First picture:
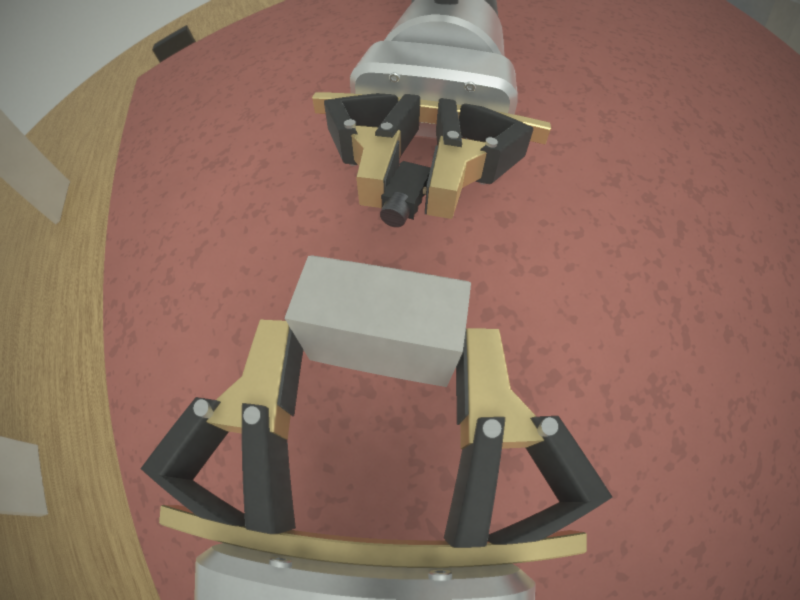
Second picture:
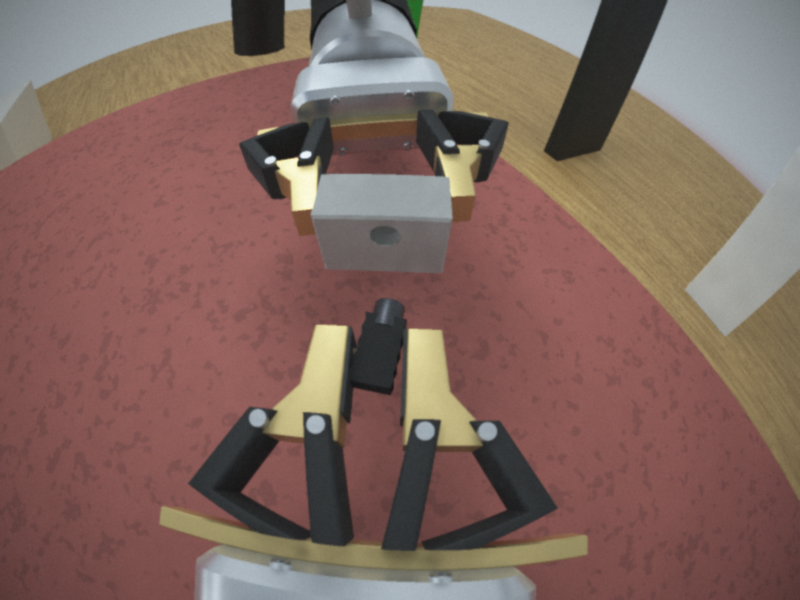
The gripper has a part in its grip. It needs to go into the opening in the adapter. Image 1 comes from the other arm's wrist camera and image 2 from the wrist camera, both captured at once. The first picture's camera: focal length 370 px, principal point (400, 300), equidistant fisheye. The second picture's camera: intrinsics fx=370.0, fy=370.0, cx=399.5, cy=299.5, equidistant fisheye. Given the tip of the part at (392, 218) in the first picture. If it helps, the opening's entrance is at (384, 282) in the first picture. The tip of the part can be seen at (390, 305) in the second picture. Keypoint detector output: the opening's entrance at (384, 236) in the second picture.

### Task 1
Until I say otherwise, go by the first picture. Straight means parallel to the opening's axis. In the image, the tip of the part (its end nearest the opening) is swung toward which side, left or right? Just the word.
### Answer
left
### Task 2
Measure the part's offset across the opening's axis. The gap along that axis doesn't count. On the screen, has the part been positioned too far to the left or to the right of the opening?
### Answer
It has been positioned too far to the left.
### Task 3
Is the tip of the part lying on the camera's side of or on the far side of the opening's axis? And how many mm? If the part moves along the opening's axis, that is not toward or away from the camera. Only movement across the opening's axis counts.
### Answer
2 mm to the far side
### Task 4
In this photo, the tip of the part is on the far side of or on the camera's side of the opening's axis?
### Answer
Far side
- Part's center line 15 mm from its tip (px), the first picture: (406, 189)
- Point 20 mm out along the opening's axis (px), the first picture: (398, 231)
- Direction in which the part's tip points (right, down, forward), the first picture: [-0.35, 0.82, -0.46]
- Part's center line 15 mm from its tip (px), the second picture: (379, 351)
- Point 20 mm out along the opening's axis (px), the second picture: (380, 286)
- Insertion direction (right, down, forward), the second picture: [0.04, -0.87, 0.49]
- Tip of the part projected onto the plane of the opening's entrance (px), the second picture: (394, 238)
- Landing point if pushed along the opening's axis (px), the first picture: (374, 282)
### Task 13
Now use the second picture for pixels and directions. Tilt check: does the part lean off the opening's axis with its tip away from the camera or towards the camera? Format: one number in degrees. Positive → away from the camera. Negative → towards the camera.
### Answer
-1
